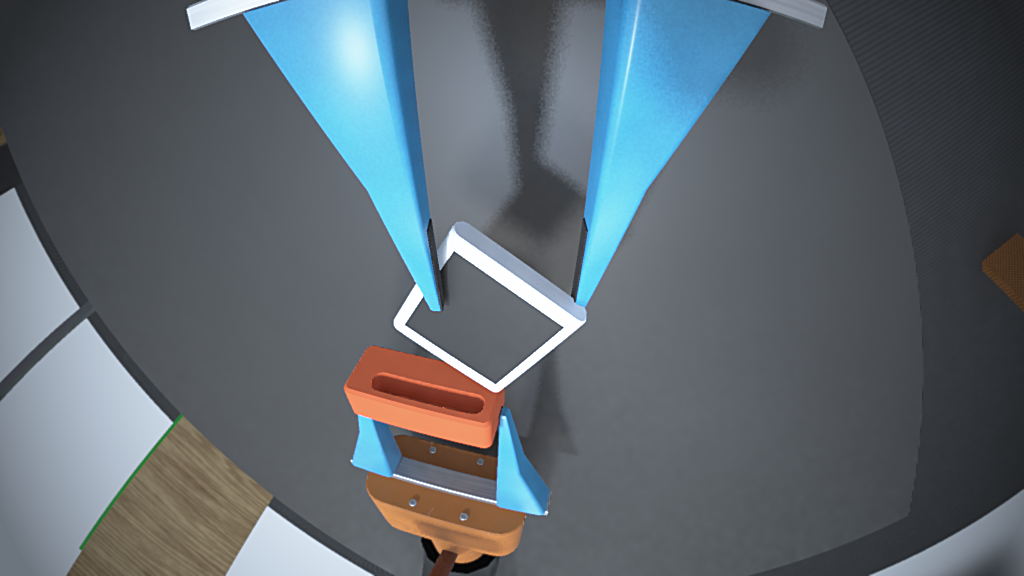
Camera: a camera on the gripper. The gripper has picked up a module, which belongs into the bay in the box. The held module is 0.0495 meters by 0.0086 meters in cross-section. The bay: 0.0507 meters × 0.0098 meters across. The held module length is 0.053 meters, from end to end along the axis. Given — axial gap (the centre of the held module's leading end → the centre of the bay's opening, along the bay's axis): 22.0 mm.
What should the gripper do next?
Swing the module's tail end 27° to the left and 16° further from the camera, pivoting on its leading end. Turn it 3° anticlockwise, as seen from its tail end. Shift the module 11.9 mm to the left. Then slide it straight in.
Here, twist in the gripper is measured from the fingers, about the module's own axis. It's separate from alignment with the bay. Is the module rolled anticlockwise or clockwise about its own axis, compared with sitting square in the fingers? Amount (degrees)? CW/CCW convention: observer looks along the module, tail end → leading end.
19° clockwise
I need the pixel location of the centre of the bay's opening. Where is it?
(425, 392)
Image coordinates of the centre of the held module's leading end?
(449, 353)
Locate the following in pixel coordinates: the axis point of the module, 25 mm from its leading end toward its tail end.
(479, 320)
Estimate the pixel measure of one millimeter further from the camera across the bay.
1.9
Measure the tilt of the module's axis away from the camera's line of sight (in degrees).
38
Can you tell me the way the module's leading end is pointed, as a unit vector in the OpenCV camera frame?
[-0.52, 0.57, 0.63]
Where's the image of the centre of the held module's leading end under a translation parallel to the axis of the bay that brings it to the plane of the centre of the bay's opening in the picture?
(453, 387)
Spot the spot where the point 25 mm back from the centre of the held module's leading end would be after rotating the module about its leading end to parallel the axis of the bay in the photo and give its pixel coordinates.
(443, 305)
